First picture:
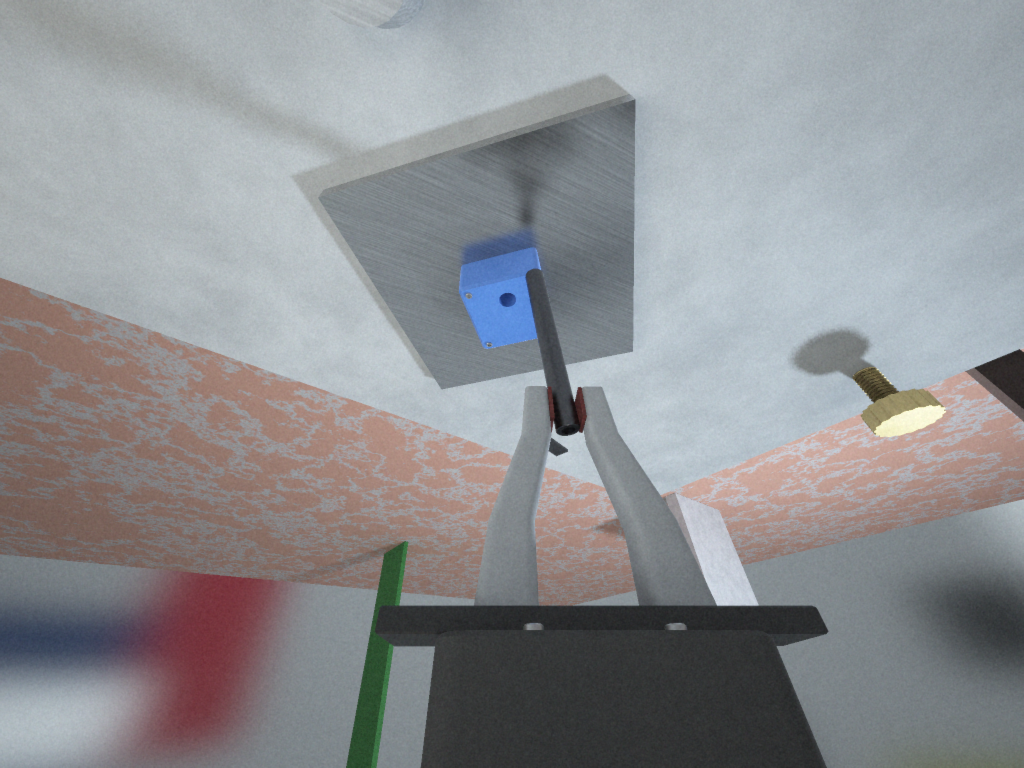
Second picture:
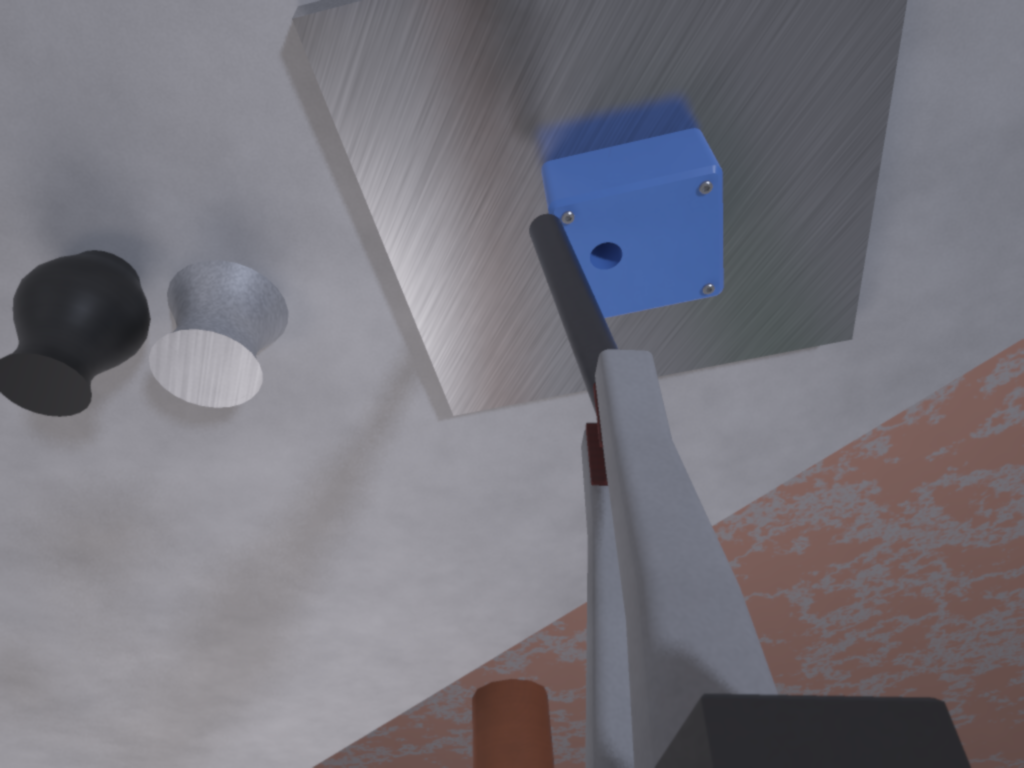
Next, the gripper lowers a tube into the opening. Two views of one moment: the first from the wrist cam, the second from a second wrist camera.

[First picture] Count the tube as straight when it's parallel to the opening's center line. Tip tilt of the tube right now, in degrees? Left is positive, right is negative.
+3.4°
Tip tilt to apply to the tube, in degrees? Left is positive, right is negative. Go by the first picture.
-3.4°
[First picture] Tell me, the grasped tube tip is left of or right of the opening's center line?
Right
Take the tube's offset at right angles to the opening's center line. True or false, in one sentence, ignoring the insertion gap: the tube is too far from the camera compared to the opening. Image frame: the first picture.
False, it is not too far from the camera.
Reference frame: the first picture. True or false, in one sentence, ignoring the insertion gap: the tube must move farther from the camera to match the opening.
True, it must move farther from the camera.
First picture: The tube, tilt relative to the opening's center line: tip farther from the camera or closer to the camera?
Closer
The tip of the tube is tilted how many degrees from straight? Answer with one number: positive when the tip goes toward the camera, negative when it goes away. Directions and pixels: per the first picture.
+6.3°
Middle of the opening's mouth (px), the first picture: (507, 299)
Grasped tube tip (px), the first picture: (534, 276)
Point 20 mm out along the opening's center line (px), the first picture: (508, 321)
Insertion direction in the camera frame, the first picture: [-0.04, -0.76, 0.65]
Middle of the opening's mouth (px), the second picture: (606, 256)
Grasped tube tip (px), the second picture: (545, 229)
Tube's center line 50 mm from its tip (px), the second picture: (586, 328)
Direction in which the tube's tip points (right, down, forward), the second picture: [-0.16, -0.64, 0.75]
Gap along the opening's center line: 7.5 mm
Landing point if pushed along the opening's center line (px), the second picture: (543, 215)
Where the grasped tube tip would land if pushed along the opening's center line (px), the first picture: (533, 268)
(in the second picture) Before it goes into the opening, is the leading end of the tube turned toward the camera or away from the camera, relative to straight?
away
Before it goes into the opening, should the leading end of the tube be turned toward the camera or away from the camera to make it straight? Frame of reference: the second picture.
toward
